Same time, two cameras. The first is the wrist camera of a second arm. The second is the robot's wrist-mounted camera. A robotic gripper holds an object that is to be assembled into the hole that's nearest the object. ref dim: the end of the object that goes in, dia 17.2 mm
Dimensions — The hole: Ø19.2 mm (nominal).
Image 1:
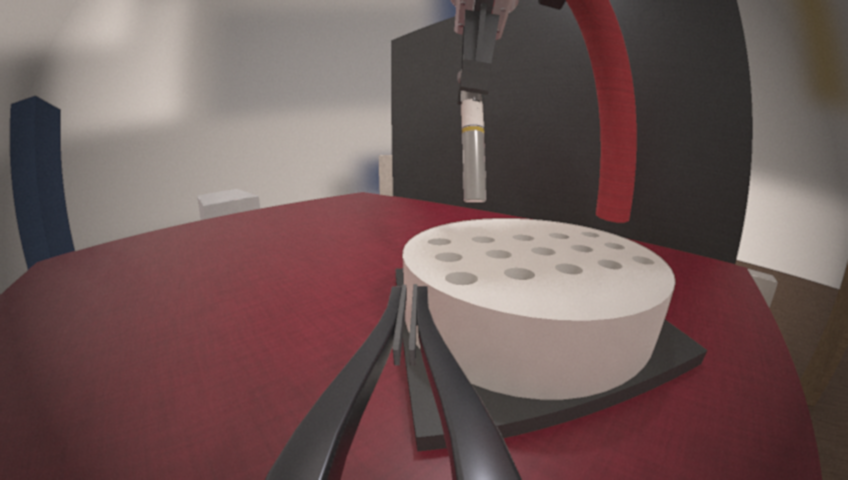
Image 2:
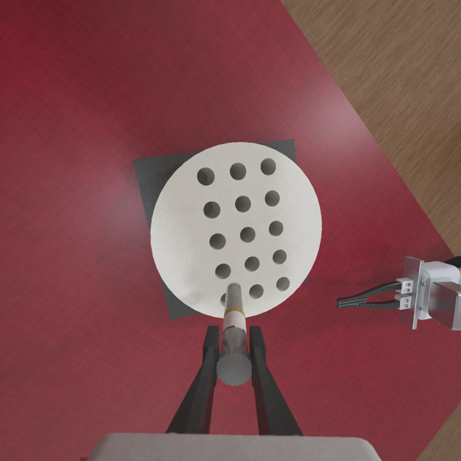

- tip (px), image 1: [474, 201]
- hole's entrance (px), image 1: [483, 239]
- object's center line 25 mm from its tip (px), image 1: [474, 169]
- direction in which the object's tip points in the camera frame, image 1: [0.00, 1.00, 0.01]
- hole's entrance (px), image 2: [223, 271]
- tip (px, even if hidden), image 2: [234, 289]
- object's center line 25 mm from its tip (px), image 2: [234, 300]
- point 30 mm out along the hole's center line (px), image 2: [229, 280]
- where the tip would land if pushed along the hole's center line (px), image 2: [227, 278]
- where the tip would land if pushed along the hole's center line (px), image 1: [473, 241]
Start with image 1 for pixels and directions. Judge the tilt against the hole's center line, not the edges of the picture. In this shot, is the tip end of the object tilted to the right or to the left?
It's tilted to the right.
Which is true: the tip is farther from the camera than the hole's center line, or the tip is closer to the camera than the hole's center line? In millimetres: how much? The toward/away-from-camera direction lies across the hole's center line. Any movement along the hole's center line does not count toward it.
5.9 mm closer
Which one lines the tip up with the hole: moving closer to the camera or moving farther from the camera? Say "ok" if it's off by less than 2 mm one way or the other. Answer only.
farther
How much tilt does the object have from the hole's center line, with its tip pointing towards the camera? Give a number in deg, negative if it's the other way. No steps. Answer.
+16
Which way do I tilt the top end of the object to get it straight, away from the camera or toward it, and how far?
Toward the camera, 16 degrees
